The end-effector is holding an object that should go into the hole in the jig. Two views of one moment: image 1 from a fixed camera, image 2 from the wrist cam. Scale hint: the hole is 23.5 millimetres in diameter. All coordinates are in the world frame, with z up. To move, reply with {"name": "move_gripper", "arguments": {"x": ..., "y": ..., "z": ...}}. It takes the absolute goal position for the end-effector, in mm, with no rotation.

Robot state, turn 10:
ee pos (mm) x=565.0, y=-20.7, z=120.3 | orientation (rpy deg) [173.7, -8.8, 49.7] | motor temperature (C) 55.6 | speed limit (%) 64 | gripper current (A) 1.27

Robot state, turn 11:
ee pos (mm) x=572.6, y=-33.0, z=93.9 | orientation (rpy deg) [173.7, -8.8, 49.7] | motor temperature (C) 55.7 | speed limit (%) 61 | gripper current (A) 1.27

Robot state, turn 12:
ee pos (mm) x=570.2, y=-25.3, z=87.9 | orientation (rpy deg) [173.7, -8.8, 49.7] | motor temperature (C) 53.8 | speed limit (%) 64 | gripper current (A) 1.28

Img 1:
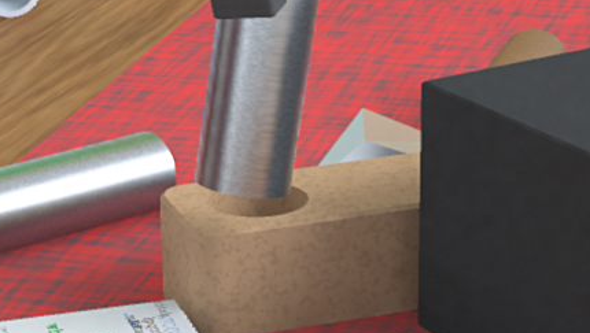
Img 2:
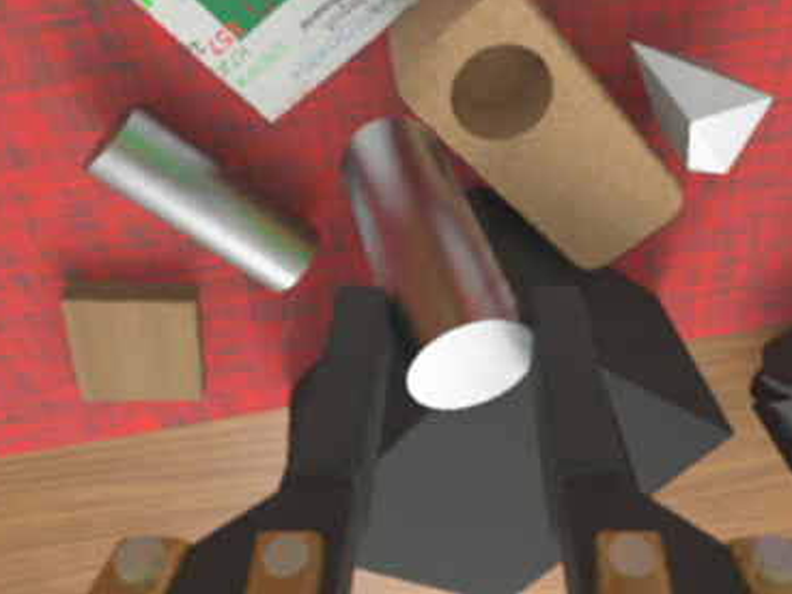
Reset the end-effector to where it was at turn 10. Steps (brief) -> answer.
Now at x=570.2, y=-25.3, z=87.9
Move by x=-5.2, y=4.6, z=32.4
x: 570.2 - 5.2 = 565.0
y: -25.3 + 4.6 = -20.7
z: 87.9 + 32.4 = 120.3
Answer: {"name": "move_gripper", "arguments": {"x": 565.0, "y": -20.7, "z": 120.3}}
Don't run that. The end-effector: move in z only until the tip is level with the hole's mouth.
{"name": "move_gripper", "arguments": {"x": 570.2, "y": -25.3, "z": 74.5}}
